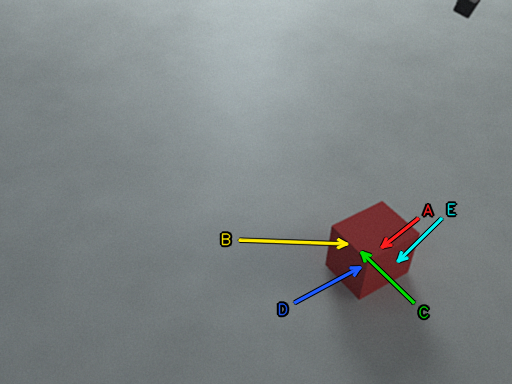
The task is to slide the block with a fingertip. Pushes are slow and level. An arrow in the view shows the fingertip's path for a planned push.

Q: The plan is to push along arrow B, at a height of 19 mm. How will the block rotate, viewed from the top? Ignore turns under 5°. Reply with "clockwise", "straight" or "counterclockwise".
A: straight
